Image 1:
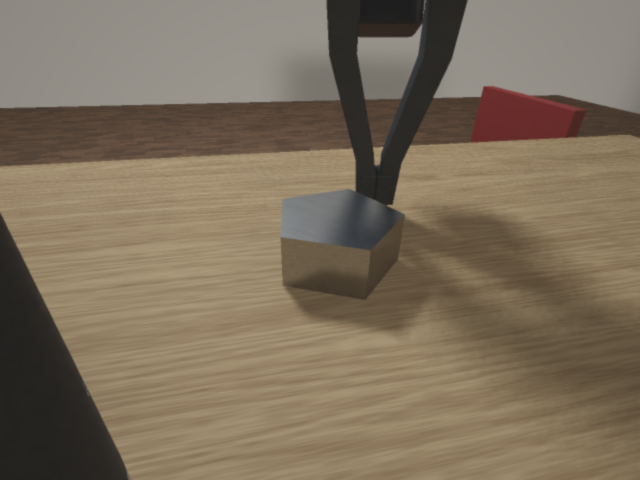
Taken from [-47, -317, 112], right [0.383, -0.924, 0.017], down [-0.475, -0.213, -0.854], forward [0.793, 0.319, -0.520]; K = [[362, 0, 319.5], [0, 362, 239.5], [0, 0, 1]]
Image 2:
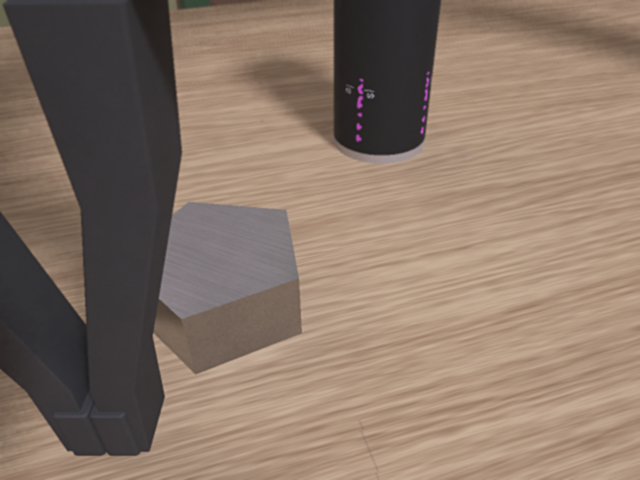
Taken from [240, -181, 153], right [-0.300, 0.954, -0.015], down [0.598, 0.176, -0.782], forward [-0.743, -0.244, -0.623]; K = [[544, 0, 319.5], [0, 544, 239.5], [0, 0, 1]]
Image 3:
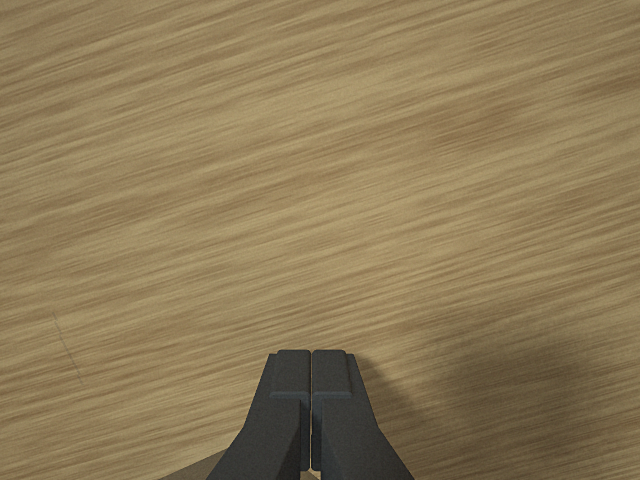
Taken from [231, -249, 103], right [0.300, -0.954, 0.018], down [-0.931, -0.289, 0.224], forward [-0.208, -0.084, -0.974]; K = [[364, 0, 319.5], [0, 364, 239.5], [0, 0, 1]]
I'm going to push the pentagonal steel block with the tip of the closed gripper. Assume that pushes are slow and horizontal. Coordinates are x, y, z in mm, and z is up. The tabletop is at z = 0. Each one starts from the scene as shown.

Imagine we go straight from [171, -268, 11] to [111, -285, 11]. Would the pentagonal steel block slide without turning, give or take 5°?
No.

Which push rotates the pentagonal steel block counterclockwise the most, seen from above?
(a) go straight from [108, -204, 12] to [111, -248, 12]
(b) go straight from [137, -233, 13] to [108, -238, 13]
(b)

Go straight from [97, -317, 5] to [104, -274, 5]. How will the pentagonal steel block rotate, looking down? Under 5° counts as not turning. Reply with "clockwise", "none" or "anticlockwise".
none

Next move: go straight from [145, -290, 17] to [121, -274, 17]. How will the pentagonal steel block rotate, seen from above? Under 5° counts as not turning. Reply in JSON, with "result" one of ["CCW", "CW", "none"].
{"result": "none"}
